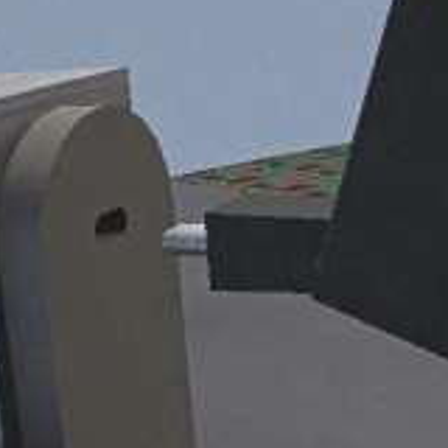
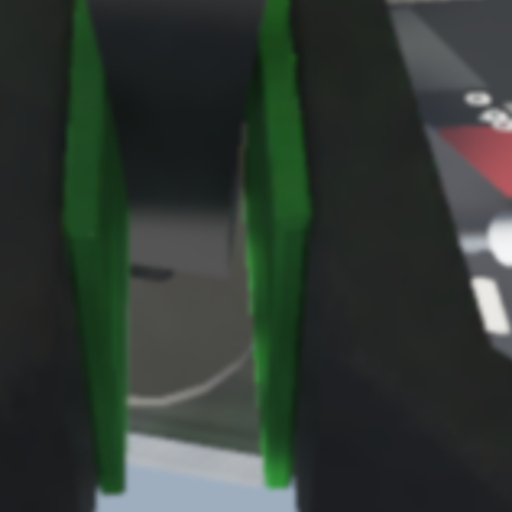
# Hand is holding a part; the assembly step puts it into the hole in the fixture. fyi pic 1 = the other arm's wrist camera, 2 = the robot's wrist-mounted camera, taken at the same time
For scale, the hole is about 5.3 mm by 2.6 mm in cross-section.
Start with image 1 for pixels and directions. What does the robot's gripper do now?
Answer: Move the part 1.1 mm toward the top of the picture and 3.2 mm away from the viewer. Then push it straight in.
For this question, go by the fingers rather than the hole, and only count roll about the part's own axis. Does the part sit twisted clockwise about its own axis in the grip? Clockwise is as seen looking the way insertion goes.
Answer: yes
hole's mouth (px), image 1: (111, 225)
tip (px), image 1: (174, 239)
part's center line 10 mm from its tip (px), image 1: (284, 243)
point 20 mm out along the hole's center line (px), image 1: (321, 230)
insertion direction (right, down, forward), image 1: [-0.93, -0.10, 0.34]
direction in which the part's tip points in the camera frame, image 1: [-0.93, -0.12, 0.34]
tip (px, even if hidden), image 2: (184, 242)
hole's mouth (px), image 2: (143, 263)
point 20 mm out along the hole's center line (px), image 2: (131, 196)
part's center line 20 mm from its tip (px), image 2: (184, 163)
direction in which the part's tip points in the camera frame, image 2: [-0.03, 0.41, 0.91]
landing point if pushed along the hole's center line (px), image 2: (185, 266)
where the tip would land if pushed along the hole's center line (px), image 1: (91, 237)
